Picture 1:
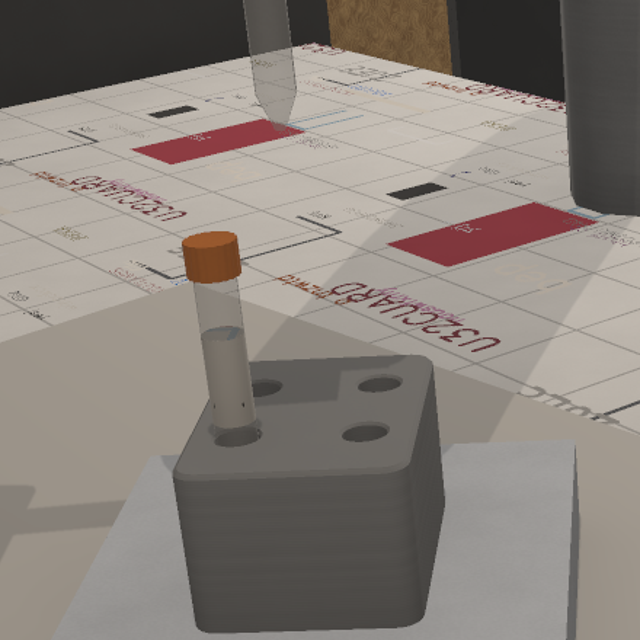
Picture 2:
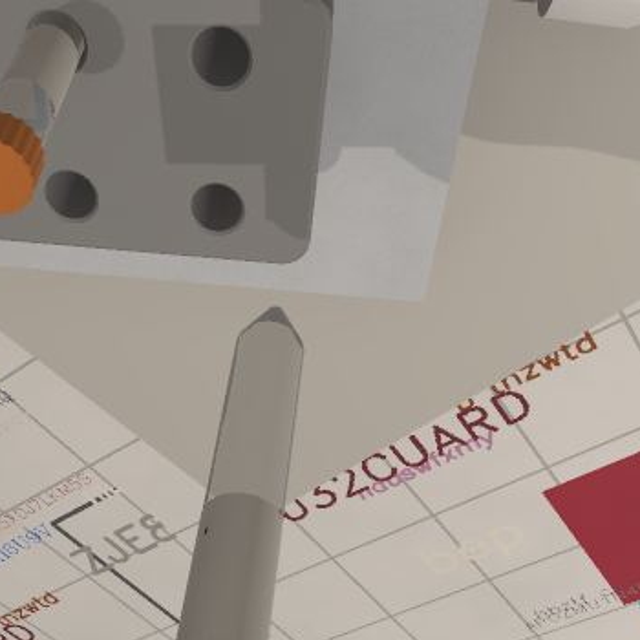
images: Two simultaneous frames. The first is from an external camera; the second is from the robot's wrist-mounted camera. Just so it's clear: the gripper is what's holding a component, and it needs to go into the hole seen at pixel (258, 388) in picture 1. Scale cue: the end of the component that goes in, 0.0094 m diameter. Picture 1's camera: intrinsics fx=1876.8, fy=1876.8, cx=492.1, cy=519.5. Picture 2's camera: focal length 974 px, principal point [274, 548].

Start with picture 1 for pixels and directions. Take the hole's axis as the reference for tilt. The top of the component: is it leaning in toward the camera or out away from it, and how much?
In toward the camera, 3 degrees
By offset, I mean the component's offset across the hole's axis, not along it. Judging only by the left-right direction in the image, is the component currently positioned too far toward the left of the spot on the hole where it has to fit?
No
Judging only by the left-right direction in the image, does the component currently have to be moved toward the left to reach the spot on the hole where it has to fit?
Yes
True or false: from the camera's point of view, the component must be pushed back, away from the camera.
False
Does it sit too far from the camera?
Yes.
